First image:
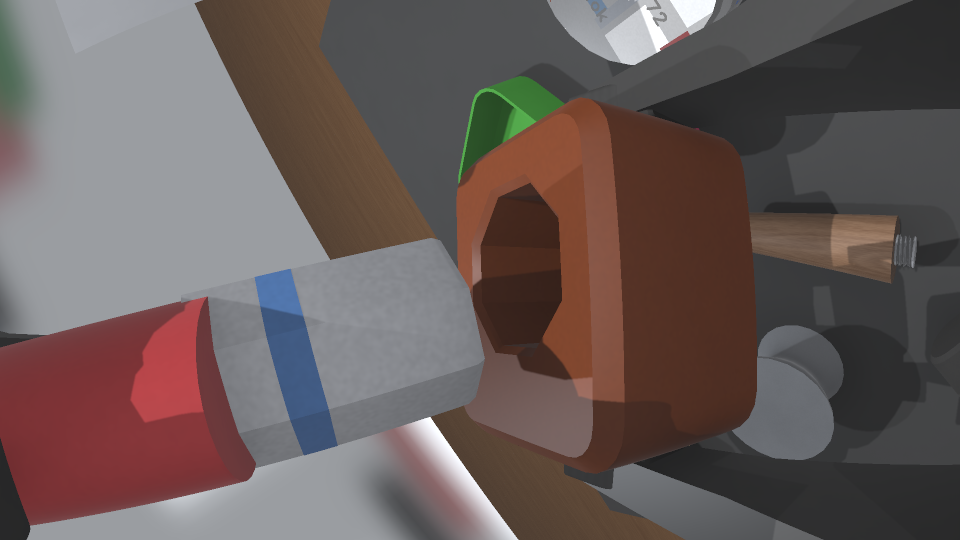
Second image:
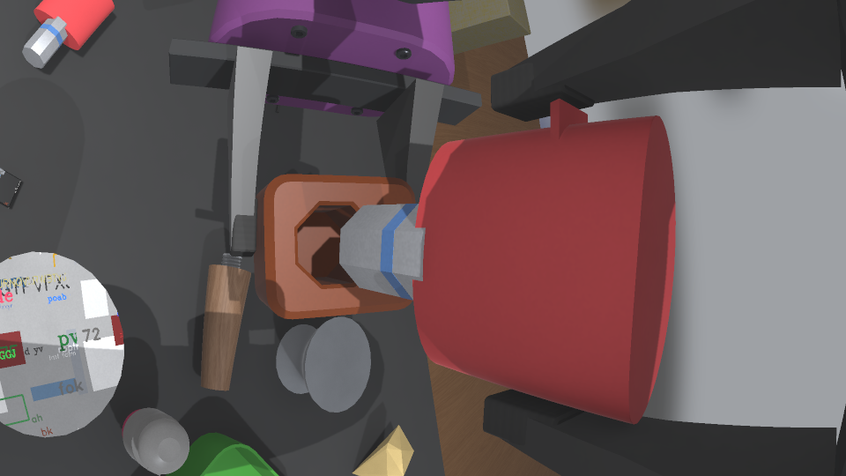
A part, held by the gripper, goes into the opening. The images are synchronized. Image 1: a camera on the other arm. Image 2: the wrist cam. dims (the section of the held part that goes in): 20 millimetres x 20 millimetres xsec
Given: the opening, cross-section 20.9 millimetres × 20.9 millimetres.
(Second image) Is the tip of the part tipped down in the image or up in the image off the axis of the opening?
Up
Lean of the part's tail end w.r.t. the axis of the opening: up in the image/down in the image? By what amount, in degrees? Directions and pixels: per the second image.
Down, 3°
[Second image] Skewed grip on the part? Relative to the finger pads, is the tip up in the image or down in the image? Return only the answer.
Up
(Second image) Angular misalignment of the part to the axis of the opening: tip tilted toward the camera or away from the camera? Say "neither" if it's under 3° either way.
Toward
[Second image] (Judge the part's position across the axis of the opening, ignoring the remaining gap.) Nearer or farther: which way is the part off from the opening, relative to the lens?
Farther
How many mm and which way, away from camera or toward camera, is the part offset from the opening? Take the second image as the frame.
6.5 mm away from the camera.
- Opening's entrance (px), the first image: [509, 267]
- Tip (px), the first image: [446, 318]
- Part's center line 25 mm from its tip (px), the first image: [247, 371]
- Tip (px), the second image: [372, 246]
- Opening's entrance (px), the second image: [337, 244]
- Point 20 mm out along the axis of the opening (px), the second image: [364, 244]
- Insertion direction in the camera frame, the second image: [-0.48, 0.02, 0.88]
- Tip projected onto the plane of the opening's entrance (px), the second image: [360, 246]
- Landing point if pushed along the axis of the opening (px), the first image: [508, 316]
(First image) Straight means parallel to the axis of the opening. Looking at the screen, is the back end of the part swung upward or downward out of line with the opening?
downward
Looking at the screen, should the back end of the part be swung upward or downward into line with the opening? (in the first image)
upward
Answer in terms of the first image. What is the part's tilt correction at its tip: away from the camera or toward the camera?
The tip needs 3° away from the camera.
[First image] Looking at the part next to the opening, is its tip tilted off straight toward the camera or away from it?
Its tip is tilted off toward the camera.
